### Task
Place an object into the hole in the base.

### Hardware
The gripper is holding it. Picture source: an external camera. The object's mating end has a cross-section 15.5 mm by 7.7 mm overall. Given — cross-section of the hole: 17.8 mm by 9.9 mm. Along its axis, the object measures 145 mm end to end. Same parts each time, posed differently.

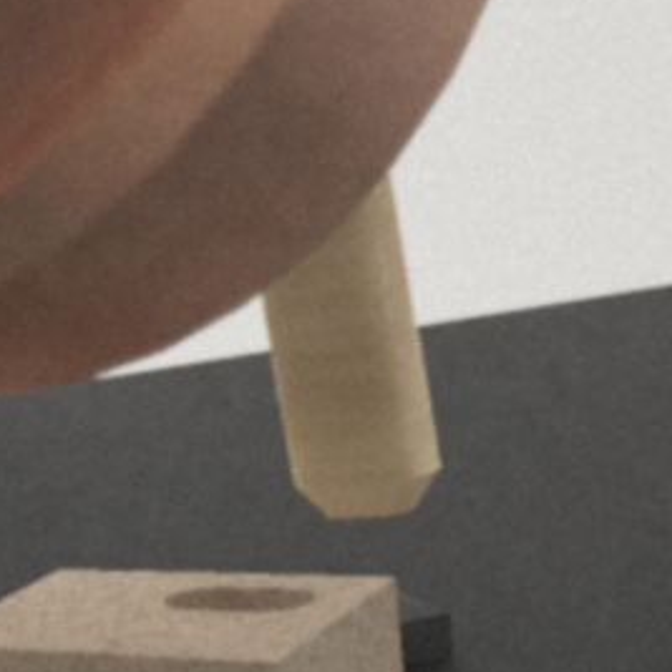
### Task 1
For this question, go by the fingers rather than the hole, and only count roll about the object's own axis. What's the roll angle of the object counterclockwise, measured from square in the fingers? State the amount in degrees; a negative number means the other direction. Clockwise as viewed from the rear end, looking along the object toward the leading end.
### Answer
-2.3
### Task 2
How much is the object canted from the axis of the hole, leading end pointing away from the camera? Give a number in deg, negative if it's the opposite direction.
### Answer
1.2
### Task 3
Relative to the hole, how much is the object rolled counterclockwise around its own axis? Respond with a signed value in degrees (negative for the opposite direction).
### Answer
0.9
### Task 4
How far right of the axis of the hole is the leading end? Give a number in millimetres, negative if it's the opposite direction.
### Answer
15.0
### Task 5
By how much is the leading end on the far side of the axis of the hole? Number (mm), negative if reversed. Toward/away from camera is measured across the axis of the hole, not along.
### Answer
-4.9
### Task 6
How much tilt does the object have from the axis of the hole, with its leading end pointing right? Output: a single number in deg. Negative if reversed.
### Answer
4.9
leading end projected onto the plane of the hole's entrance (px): (379, 599)
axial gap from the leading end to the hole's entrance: 9.9 mm

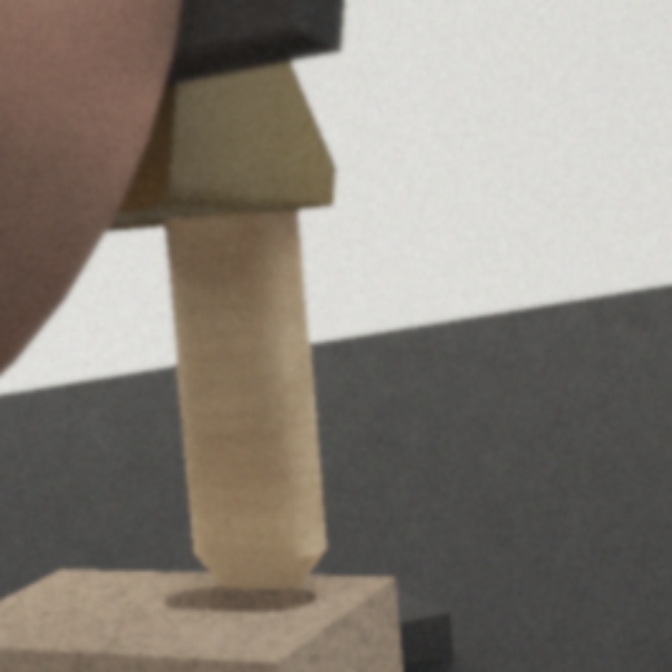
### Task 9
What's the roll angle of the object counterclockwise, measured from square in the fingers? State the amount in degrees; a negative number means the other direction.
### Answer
8.1
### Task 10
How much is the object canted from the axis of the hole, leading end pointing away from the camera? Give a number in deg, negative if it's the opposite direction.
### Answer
-1.0
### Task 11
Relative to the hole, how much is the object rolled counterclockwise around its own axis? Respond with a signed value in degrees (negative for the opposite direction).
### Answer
-1.0
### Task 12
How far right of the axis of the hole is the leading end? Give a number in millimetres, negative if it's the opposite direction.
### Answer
2.7
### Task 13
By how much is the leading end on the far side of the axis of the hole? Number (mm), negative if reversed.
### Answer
5.3
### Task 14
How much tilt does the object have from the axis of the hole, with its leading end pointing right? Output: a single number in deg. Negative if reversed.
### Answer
-0.5
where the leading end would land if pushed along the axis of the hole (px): (262, 585)
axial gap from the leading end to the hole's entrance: 0.2 mm

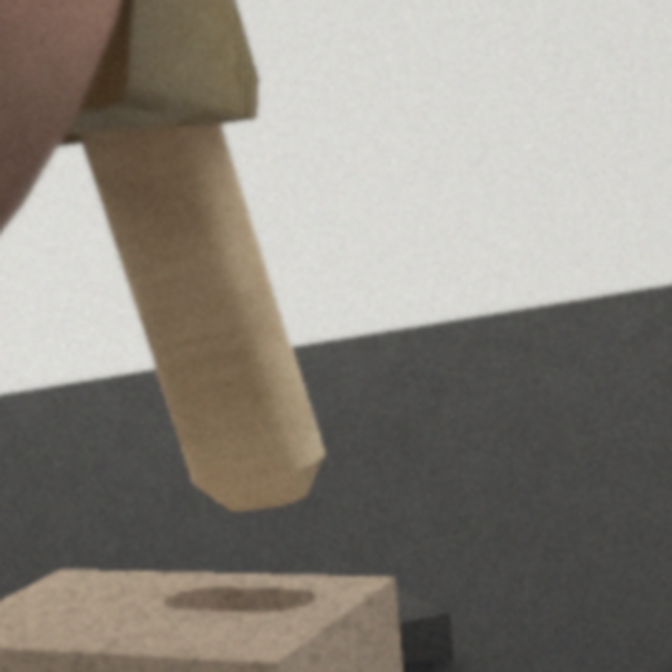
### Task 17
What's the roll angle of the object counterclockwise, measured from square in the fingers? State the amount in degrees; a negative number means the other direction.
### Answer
0.7
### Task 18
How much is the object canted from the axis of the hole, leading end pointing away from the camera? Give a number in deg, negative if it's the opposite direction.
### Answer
4.9
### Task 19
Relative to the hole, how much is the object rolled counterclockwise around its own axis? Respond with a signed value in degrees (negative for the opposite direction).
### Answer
-3.6
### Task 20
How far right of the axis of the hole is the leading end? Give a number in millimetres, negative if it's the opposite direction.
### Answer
4.2
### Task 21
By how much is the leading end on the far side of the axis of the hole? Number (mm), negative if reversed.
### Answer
-0.7
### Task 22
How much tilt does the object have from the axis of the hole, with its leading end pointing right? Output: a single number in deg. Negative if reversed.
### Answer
11.6
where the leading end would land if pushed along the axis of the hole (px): (277, 597)
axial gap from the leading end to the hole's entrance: 11.2 mm

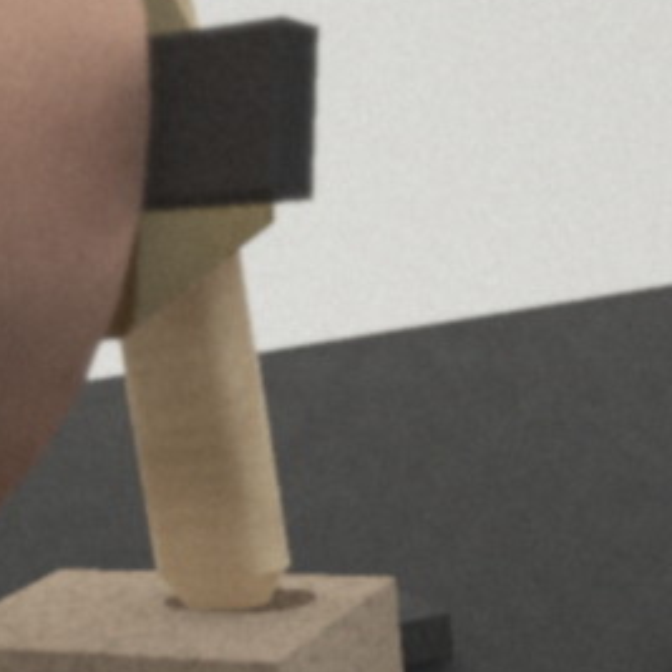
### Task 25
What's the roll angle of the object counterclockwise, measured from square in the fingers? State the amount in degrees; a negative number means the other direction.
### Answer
-0.1
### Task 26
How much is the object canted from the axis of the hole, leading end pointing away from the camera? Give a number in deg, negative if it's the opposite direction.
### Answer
-2.6
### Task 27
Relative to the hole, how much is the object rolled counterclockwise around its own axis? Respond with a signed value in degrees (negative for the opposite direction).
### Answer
-5.9
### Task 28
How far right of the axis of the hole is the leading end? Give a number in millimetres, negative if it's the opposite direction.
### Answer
-1.3
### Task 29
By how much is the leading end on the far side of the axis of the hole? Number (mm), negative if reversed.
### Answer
-3.5
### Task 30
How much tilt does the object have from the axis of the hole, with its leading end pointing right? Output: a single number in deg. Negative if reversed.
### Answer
3.3
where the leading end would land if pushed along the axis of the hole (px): (228, 608)
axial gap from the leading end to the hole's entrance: 0.5 mm

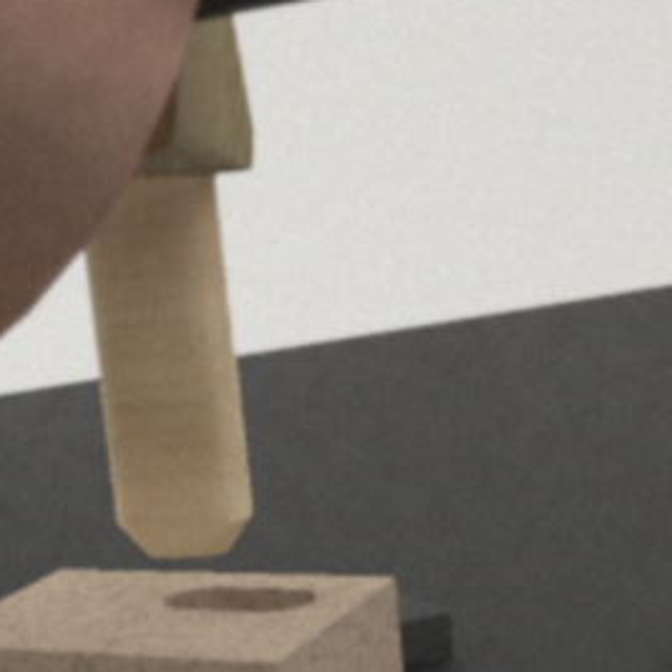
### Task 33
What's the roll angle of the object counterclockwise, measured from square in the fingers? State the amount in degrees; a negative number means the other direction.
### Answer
8.4
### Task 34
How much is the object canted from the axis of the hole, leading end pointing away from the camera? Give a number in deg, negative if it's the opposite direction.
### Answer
1.9
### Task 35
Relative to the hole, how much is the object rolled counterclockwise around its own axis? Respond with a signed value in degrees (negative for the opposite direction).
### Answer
8.4
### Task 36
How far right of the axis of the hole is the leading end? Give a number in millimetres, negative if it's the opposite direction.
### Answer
-5.1
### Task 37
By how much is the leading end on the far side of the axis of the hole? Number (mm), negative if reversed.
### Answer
3.4
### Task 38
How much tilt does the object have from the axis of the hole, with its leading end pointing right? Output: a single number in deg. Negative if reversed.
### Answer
0.7
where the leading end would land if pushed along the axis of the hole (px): (192, 595)
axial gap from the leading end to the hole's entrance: 5.4 mm

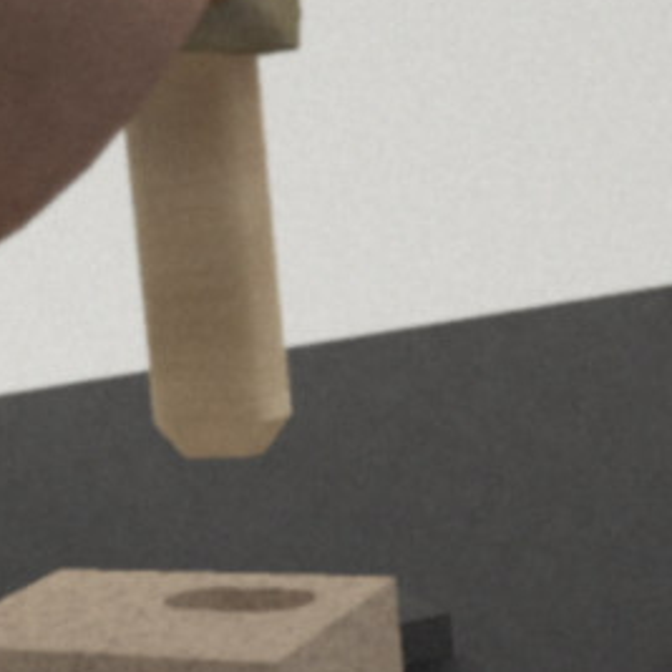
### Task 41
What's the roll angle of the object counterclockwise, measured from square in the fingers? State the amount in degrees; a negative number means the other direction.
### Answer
0.0
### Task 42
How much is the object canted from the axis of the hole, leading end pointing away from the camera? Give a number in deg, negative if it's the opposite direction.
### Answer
0.0
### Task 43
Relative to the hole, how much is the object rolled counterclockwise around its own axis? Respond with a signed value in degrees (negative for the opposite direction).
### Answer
0.0
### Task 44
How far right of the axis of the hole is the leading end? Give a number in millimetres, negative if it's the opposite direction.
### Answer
0.0
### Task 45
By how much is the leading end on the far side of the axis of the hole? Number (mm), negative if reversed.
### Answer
0.0
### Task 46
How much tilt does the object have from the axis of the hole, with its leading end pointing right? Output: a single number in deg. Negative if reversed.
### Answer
0.0
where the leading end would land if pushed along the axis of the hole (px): (239, 599)
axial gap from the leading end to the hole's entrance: 16.9 mm

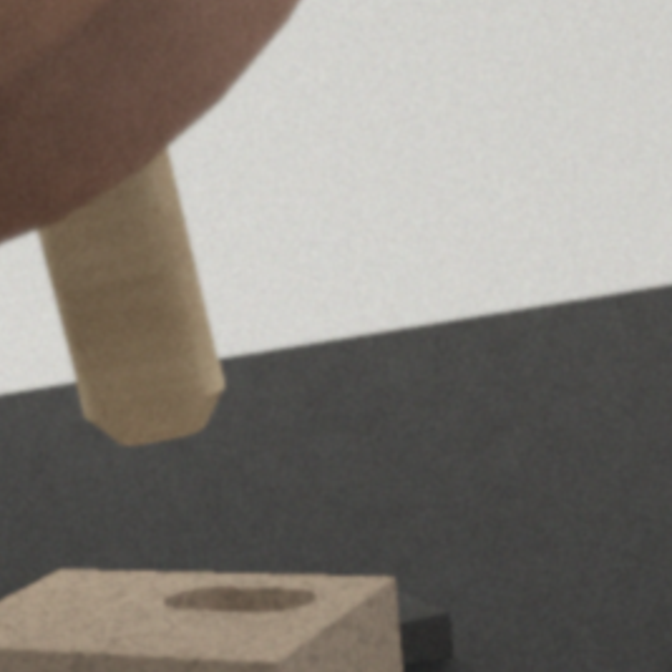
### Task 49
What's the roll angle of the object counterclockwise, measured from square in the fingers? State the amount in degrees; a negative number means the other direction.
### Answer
0.4
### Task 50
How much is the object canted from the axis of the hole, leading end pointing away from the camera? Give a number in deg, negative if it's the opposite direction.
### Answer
6.3
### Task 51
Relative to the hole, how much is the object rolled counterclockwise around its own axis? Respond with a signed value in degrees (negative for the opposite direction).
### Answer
17.4
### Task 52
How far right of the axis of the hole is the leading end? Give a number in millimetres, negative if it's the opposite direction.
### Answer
-6.5
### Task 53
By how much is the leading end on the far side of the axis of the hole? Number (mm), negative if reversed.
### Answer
-3.2
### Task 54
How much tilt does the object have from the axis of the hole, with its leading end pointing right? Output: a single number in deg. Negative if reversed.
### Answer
7.4
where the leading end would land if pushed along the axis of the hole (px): (181, 612)
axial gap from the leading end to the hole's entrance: 20.4 mm

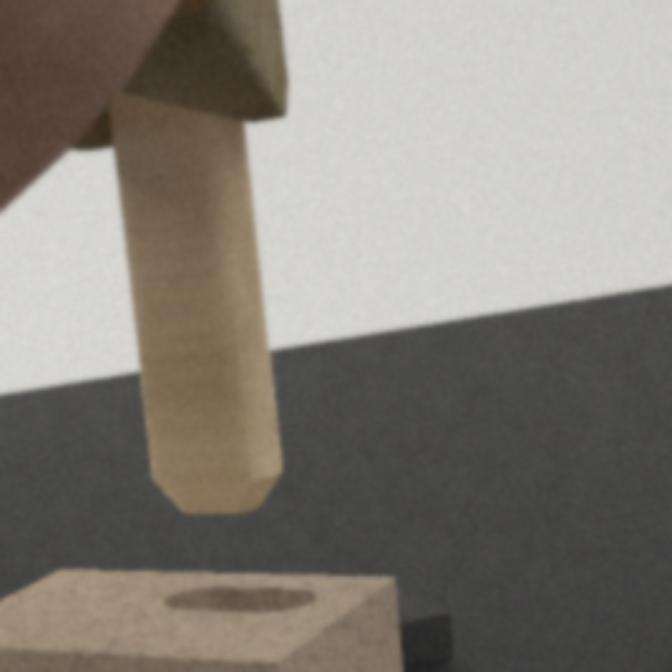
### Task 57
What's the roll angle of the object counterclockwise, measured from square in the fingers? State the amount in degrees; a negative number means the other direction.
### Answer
-4.9
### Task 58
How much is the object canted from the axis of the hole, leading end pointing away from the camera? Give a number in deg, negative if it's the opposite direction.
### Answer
-0.3
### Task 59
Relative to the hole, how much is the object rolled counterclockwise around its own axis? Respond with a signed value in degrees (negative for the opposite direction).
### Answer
-4.8
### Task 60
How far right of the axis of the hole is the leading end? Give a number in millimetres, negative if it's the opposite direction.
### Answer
-1.1
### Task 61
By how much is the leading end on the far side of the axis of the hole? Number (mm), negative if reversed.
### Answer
4.1
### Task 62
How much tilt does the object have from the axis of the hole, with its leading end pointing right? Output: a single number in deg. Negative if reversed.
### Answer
0.8
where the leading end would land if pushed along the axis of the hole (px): (228, 591)
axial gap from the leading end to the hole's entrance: 9.8 mm
